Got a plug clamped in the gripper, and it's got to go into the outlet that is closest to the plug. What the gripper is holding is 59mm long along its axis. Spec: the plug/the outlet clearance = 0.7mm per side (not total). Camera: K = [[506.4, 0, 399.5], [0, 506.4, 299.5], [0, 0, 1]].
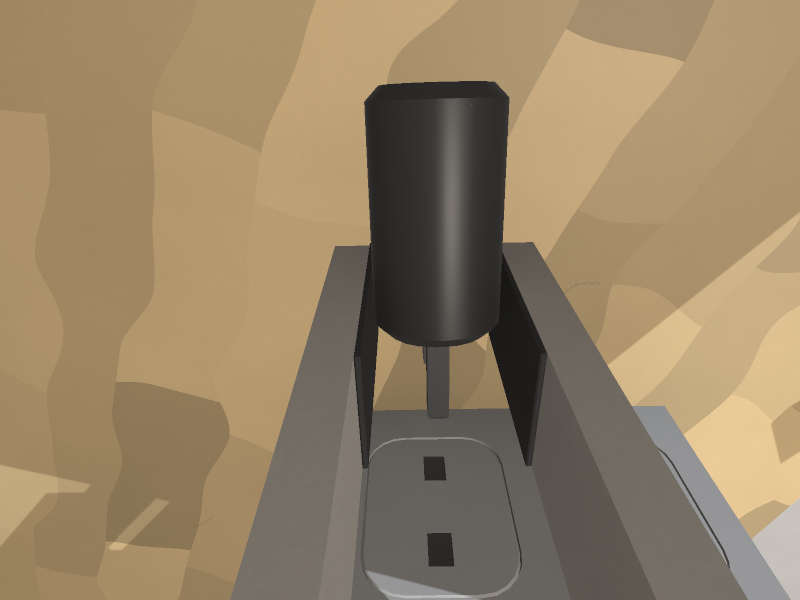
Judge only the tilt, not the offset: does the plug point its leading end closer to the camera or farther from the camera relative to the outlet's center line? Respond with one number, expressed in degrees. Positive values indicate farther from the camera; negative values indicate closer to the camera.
-10
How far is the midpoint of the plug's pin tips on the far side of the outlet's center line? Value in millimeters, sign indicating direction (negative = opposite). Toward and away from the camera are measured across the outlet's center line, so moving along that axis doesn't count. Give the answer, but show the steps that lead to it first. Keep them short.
Leading end at [434, 382], outlet at [437, 505]
Gap along the axis ≈ 30.9 mm
Pushed straight in, it lands at [432, 479]
Its miss has a component of 25.9 px farther from the camera
Scale that way ≈ 3.46 px/mm
Offset = 25.9 / 3.46 = 7.5 mm
Final answer: 7.5
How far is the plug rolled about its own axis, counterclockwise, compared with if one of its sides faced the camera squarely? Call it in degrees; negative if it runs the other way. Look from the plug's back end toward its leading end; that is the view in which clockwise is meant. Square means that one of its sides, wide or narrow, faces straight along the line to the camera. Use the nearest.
3
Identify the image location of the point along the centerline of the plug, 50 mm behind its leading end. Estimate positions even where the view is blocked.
[433, 139]
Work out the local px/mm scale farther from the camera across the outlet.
3.7
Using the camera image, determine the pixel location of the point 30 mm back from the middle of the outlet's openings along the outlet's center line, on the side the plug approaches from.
[439, 409]
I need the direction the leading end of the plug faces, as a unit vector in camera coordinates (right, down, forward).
[0.03, 0.93, 0.36]
